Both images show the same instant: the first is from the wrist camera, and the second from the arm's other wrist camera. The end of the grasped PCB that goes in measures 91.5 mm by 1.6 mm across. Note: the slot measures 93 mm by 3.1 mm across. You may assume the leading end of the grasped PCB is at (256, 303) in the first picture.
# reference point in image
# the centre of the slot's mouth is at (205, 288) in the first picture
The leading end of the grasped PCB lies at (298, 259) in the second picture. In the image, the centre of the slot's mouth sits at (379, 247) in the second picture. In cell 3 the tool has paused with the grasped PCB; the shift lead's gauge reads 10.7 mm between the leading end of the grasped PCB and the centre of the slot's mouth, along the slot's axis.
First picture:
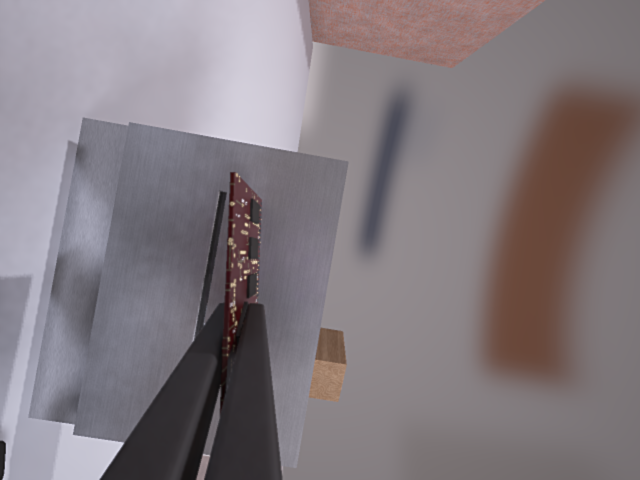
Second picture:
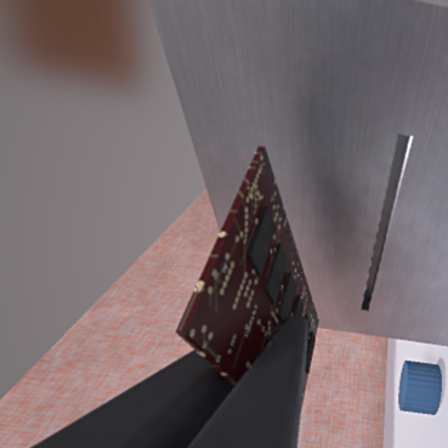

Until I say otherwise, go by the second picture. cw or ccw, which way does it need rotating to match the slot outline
cw
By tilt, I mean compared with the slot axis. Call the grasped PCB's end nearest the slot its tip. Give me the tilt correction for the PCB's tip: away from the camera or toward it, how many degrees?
Away from the camera, 2°
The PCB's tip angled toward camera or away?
toward
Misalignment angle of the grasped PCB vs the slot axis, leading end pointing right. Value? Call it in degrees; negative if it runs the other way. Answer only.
-1
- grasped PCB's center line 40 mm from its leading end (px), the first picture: (230, 324)
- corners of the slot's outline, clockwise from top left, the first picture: (219, 192), (225, 194), (192, 385), (185, 384)
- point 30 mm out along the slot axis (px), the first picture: (177, 301)
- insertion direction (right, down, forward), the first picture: [-0.03, 0.01, 1.00]
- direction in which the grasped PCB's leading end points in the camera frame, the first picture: [-0.02, 0.05, 1.00]
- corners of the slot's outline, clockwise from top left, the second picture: (397, 138), (409, 140), (368, 310), (361, 309)
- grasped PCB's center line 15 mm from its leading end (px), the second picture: (287, 300)
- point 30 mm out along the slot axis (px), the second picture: (369, 325)
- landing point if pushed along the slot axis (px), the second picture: (305, 234)
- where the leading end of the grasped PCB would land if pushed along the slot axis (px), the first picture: (260, 298)
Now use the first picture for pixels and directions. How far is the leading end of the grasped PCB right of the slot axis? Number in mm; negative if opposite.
25
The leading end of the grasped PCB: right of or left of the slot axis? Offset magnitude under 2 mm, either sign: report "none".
right
